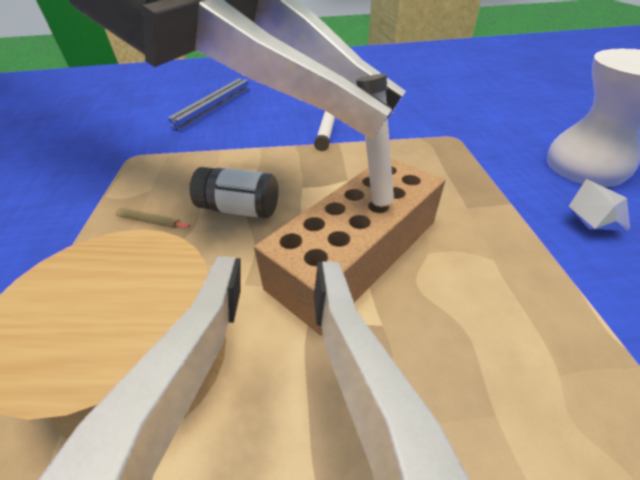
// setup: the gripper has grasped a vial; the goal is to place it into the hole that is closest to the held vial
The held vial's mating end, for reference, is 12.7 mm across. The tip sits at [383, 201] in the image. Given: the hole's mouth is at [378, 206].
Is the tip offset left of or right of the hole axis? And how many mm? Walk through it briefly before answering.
Tip at [383, 201], hole at [378, 206]
Gap along the axis ≈ 5.4 mm
Pushed straight in, it lands at [382, 208]
Its miss has a component of 4.0 px right
Scale that way ≈ 1.64 px/mm
Offset = 4.0 / 1.64 = 2.4 mm
So: right, 2.4 mm
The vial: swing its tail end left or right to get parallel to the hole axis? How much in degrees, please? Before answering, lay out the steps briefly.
Tip at [383, 201]
50 mm back along its center line: [375, 117]
If it were straight, that would be at [393, 122]
The difference has a component of 19.4 px left
At about 1.96 px/mm, that's 19.4 / 1.96 = 9.9 mm
Its tail end leans asin(9.9 / 50) = 11° that way, so its tip points right
So: right, 11 degrees
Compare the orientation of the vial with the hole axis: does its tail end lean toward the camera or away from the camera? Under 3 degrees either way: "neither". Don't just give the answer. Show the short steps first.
If it were straight, the vial would be seen about 53° from end-on
It's seen about 62° from end-on
Its tail end leans 62 - 53 = 9° away from the camera, so its tip points toward the camera
So: away
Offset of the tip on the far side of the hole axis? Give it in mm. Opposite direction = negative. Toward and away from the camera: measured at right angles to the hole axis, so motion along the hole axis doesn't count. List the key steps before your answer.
Tip at [383, 201], hole at [378, 206]
Gap along the axis ≈ 5.4 mm
Pushed straight in, it lands at [382, 208]
Its miss has a component of 1.7 px toward the camera
Scale that way ≈ 1.0 px/mm
Offset = 1.7 / 1.0 = 1.7 mm
So: -1.7
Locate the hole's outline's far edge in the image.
[379, 200]
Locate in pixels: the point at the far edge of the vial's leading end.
[383, 197]
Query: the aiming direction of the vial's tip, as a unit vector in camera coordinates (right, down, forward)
[0.18, 0.83, 0.53]
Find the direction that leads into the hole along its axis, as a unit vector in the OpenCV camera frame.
[0.02, 0.72, 0.69]
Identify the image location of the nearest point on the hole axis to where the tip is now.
[379, 199]
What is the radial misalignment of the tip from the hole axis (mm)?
3.0 mm
